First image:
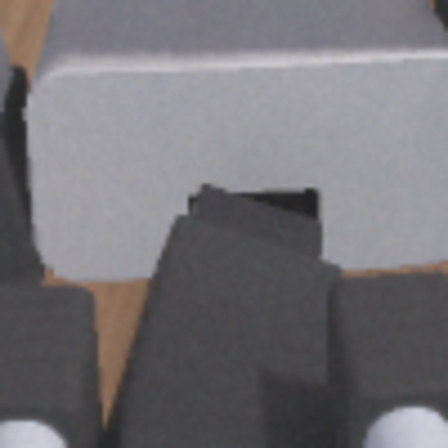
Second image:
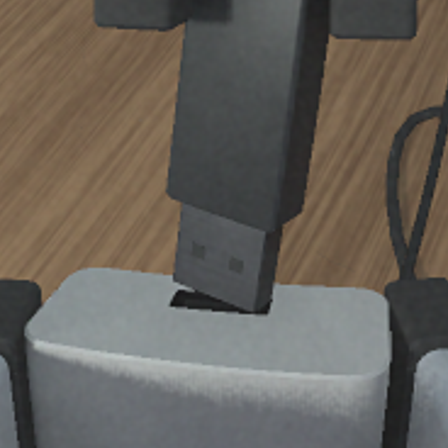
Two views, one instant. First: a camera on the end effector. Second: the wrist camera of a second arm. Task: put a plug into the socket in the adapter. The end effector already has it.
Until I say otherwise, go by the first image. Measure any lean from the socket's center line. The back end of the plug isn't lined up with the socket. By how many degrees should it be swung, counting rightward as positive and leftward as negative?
+7°
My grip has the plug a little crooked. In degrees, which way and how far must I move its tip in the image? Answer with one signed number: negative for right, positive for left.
7°
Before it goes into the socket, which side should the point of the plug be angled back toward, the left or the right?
It should be angled back toward the left.
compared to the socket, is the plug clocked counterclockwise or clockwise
clockwise
